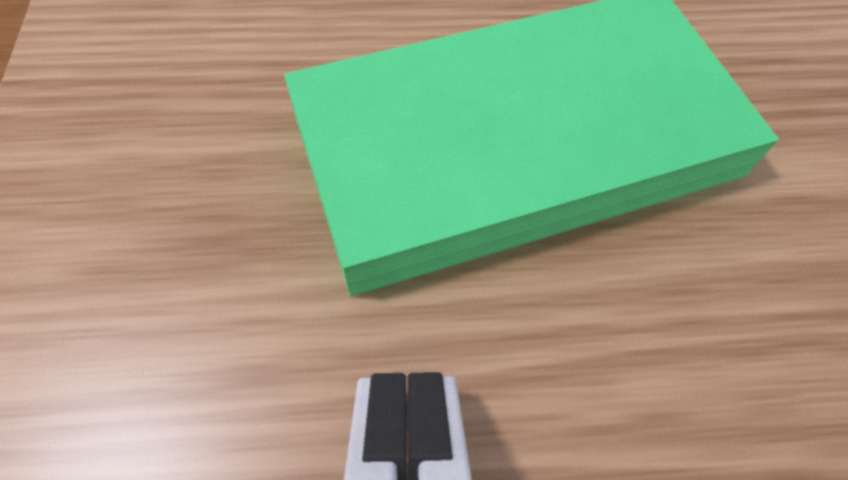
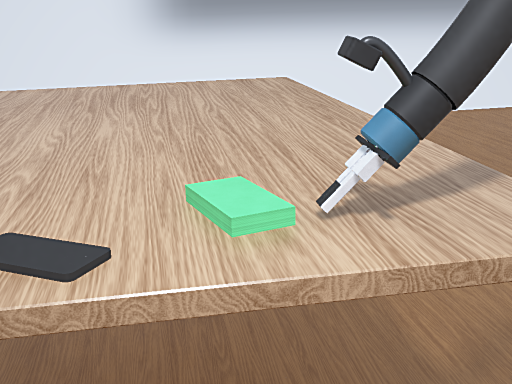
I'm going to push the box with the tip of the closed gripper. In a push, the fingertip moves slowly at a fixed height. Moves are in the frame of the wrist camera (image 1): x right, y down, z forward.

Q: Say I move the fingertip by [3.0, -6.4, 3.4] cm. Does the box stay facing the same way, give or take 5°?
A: No.

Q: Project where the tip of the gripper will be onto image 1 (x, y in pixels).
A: [498, 175]
